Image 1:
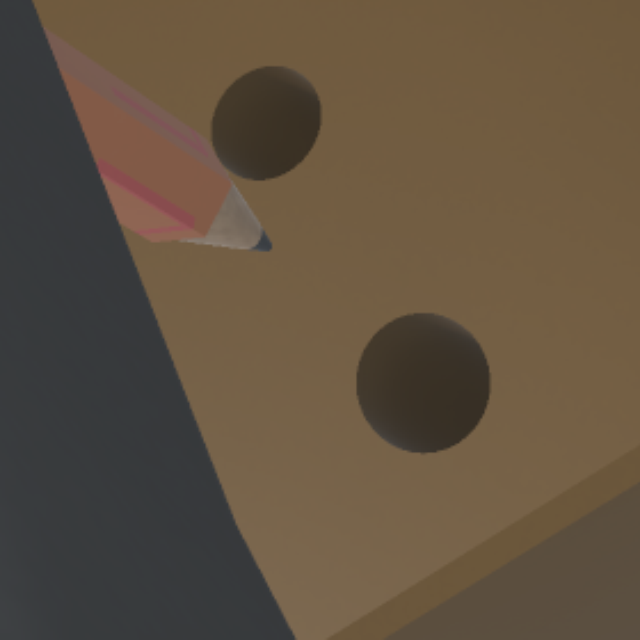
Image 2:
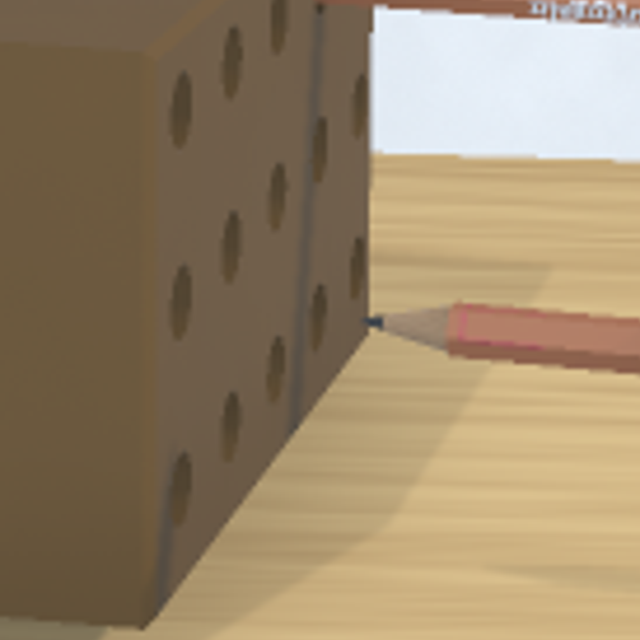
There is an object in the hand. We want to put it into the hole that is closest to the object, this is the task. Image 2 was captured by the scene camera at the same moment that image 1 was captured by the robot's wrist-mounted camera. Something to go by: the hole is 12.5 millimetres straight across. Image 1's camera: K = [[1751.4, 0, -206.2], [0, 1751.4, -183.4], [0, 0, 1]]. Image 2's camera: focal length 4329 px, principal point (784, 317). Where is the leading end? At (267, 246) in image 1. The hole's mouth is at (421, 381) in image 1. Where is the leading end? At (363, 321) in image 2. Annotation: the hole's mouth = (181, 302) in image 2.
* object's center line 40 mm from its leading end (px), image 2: (611, 344)
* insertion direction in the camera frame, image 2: [-0.99, -0.08, 0.11]

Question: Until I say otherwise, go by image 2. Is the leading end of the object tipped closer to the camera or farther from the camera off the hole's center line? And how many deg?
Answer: farther, 1 degree
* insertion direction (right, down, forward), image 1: [0.65, 0.46, 0.61]
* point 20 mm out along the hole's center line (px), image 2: (305, 313)

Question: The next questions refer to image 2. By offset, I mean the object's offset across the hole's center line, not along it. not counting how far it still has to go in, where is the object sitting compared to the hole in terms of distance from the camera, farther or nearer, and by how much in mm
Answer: farther, 3.3 mm

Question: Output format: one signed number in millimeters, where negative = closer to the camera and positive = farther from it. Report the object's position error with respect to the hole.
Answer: 3.3

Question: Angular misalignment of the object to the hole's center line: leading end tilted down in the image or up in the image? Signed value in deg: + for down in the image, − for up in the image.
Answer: -1

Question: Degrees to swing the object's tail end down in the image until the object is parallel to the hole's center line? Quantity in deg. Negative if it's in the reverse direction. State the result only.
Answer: -1
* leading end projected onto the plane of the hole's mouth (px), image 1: (418, 344)
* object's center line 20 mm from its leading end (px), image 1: (141, 166)
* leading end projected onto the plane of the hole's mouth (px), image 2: (186, 306)
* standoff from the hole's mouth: 28.6 mm
